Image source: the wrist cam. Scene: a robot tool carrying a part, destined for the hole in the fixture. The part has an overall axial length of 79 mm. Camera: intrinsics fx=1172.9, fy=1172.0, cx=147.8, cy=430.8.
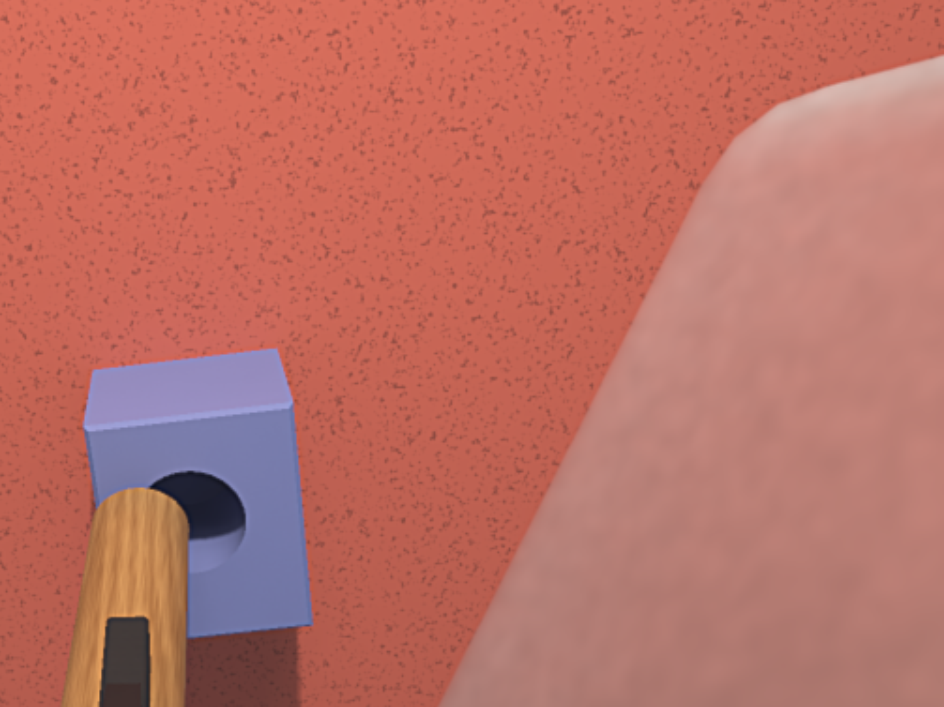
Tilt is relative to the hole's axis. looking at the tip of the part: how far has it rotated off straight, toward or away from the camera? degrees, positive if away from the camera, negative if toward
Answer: -5°
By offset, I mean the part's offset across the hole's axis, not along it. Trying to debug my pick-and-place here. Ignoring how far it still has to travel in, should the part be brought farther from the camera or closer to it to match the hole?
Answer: Closer
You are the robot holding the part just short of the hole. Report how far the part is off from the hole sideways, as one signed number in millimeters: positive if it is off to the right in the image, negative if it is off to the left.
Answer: -11 mm
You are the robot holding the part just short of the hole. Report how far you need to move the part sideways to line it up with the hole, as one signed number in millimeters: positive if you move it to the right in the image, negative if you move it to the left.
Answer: +11 mm
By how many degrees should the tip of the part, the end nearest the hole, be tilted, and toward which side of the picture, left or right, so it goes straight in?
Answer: 2° to the left
